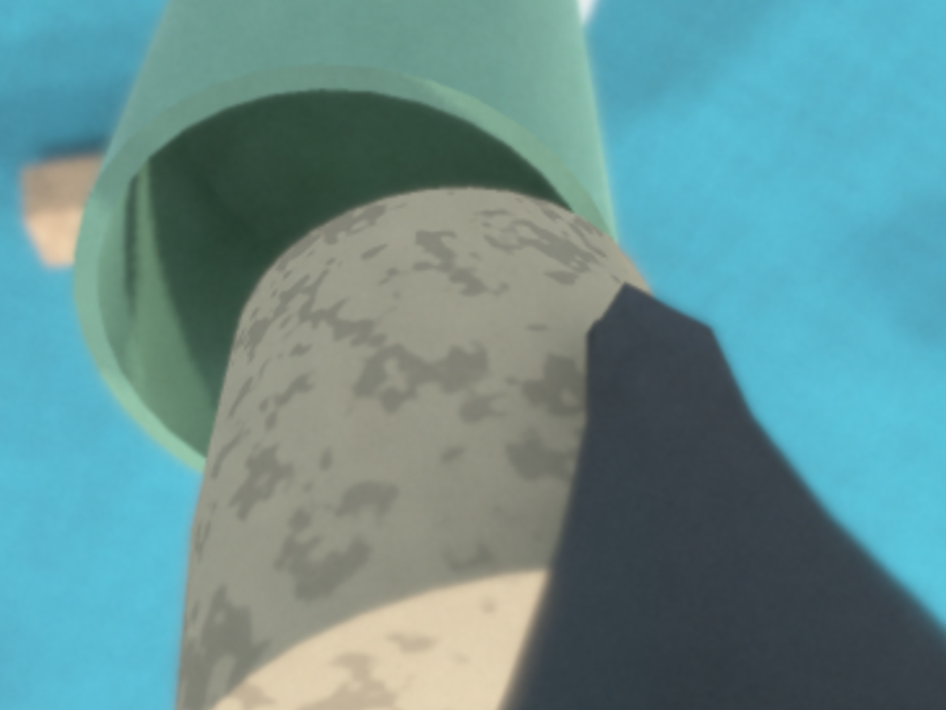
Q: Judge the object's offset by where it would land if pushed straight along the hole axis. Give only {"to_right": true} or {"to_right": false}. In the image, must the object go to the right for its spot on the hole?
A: {"to_right": false}
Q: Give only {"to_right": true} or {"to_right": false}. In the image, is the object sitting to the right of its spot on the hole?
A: {"to_right": true}
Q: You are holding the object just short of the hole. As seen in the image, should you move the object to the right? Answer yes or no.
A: No
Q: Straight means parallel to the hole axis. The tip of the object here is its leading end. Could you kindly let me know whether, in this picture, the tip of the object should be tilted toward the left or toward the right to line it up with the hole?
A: The tip should be tilted toward the right.
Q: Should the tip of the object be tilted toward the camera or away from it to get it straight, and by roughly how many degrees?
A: Away from the camera, 6°
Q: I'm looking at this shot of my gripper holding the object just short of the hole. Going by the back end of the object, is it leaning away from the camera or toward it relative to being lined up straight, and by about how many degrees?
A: Away from the camera, 6°
